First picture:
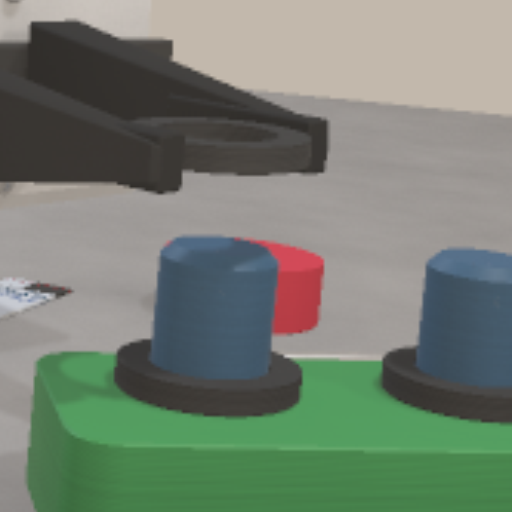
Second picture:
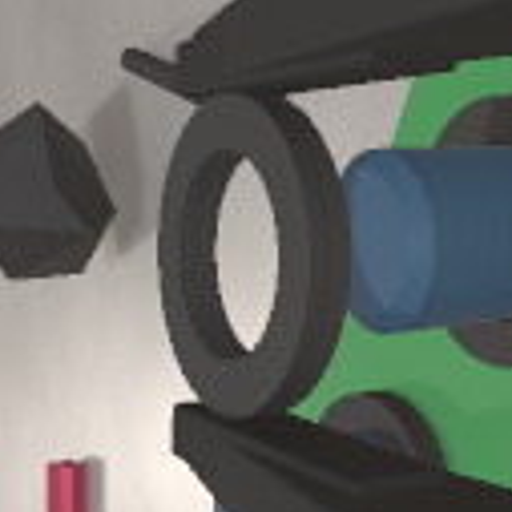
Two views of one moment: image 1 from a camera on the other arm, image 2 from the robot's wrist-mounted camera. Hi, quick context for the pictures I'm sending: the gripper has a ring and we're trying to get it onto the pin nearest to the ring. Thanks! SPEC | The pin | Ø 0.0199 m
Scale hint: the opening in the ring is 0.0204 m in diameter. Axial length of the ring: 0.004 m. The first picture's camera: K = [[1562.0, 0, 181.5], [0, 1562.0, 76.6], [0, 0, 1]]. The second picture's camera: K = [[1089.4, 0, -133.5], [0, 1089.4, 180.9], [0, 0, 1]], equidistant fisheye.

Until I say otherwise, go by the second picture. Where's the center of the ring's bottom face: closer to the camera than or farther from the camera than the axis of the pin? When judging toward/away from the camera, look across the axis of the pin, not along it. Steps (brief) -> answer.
The second picture: leading end at (263, 254), pin at (362, 242)
The first picture: leading end at (216, 158), pin at (220, 245)
Let g be the gap along the axis, d the offset away from the second picture's camera, and s the offset downward in the second picture
s ≈ 0.4 mm
In the second picture it looks 9.9 mm out along the axis: 0.82 g + 0.57 d = 9.9
In the first picture it looks -2.2 mm across the axis (right is positive): 0.82 d + 0.57 s = -2.2
Solving: g = 14.1 mm, d = -3.0 mm
Answer: closer
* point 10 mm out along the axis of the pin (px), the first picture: (226, 185)
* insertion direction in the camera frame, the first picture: [-0.09, 0.99, 0.09]
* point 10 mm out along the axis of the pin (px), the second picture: (283, 248)
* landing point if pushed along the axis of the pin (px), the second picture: (378, 245)
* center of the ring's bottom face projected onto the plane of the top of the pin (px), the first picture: (208, 241)
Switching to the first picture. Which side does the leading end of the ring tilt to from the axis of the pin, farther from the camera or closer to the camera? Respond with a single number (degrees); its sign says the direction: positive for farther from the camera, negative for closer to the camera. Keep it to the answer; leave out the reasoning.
+1
